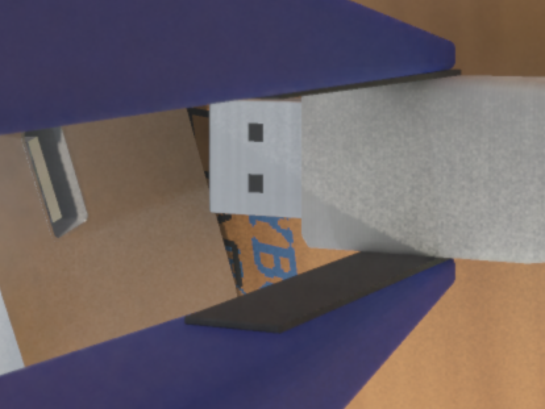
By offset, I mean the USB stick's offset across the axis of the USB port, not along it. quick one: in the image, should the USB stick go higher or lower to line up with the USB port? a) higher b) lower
b
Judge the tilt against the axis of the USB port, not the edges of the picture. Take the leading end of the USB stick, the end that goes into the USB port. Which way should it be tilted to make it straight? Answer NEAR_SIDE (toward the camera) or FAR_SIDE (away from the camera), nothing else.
FAR_SIDE
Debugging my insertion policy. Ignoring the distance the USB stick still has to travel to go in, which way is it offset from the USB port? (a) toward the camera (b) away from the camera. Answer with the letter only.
b
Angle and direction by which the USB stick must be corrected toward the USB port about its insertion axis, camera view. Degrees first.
19° counterclockwise
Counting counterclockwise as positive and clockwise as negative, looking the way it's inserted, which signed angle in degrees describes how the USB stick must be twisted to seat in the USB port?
19°
